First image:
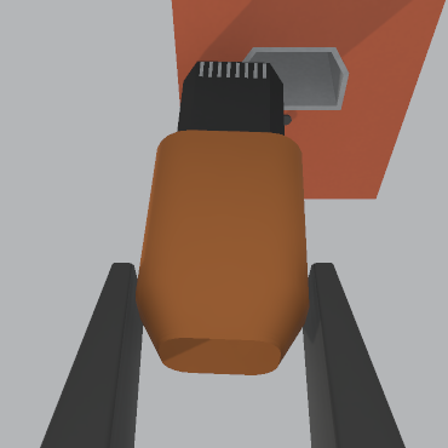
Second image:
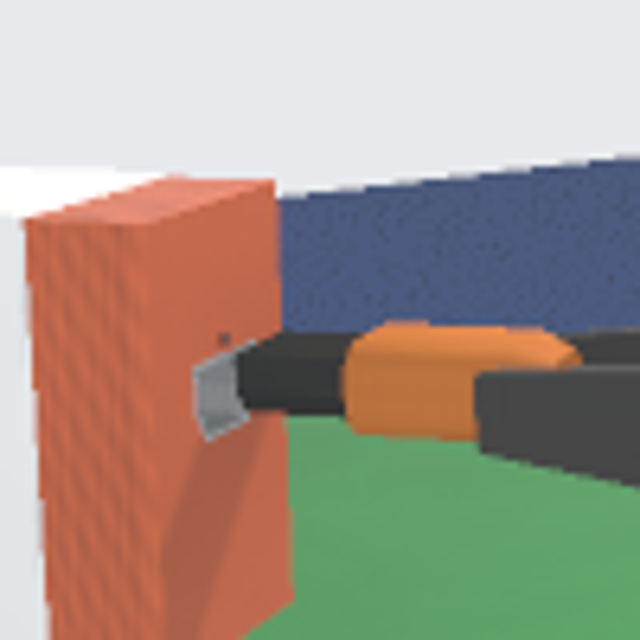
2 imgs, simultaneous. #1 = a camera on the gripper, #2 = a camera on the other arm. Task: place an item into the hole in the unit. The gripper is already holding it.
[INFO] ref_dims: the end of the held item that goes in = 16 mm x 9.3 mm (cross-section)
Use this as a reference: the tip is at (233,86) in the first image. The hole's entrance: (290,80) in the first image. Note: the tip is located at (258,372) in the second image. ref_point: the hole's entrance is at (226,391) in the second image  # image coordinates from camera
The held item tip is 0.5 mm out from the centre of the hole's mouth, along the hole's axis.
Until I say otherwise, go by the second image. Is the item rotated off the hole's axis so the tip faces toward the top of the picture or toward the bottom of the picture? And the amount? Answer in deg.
Down, 1°

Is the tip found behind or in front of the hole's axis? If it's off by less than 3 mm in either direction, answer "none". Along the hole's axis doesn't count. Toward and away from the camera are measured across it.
Behind

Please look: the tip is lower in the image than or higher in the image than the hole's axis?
Higher

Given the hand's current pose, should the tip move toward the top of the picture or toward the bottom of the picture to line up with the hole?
Down

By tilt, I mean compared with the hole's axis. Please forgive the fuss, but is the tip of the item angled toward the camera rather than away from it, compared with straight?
Yes

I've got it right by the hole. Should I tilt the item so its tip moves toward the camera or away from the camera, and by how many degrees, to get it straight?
Tip away from the camera, 2°

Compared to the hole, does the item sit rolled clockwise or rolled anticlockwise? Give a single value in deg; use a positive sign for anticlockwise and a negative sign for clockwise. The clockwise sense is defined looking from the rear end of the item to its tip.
0

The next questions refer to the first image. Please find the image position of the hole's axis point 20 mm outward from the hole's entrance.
(299,170)

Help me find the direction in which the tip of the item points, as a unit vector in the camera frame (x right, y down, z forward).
[0.04, -0.85, 0.53]

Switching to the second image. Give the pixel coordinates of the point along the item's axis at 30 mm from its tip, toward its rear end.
(447,382)

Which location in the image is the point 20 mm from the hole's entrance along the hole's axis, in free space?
(351,401)

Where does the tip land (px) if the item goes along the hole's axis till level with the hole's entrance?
(255,372)

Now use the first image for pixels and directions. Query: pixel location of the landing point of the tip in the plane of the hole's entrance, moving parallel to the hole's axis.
(233,84)

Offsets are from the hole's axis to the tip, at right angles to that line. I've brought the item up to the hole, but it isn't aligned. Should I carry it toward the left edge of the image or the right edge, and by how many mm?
The right edge, 9.2 mm

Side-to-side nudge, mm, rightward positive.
9.2 mm
